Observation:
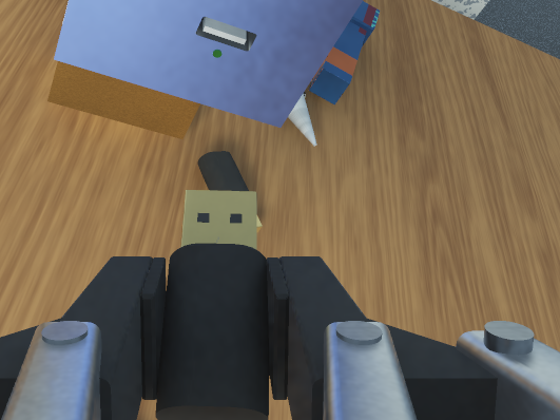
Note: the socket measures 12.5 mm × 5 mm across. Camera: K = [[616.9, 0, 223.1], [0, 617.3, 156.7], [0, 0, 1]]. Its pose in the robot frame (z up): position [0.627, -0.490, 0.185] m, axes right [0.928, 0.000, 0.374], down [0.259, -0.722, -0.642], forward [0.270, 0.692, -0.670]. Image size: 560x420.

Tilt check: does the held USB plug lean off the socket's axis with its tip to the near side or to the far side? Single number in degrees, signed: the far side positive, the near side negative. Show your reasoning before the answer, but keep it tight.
Tip at (220, 197)
30 mm back along its center line: (213, 373)
If it were straight, that would be at (220, 366)
The difference has a component of 7.7 px to the far side
At about 3.22 px/mm, that's 7.7 / 3.22 = 2.4 mm
Its tail end leans asin(2.4 / 30) = 5° that way, so its tip points to the near side
Answer: -5

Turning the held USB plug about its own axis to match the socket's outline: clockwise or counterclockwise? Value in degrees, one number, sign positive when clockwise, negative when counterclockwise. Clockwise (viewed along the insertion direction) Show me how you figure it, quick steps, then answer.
Across its tip, its midline runs from (185, 196) to (256, 198)
Matched to the socket, that would run from (187, 188) to (253, 205)
So it's rolled about 22° counterclockwise
Answer: 22

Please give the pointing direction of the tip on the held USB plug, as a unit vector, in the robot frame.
[0.00, 1.00, 0.09]

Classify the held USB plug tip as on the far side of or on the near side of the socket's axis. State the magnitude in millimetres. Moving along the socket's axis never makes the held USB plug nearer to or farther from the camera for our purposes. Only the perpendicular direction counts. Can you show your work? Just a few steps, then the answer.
Tip at (220, 197), socket at (226, 34)
Gap along the axis ≈ 42.7 mm
Pushed straight in, it lands at (221, 47)
Its miss has a component of 12.8 px to the far side
Scale that way ≈ 3.84 px/mm
Offset = 12.8 / 3.84 = 3.3 mm
Answer: far side, 3.3 mm

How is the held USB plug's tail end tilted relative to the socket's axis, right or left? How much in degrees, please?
left, 2 degrees

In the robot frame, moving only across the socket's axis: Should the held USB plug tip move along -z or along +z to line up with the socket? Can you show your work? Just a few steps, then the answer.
Move right ≈ 1.0 mm, along [0.93, 0.00, 0.37]
Move to the far side ≈ -3.3 mm, along [0.37, 0.00, -0.93]
z: 1.0 × 0.37 + -3.3 × -0.93 = 3.4 mm
Answer: +z

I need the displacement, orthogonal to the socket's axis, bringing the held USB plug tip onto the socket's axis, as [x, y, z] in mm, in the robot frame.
[-0.3, 0.0, 3.5]
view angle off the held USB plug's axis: 55 degrees
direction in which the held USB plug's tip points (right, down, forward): [0.03, -0.77, 0.63]
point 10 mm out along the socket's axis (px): (226, 63)
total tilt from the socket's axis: 5 degrees
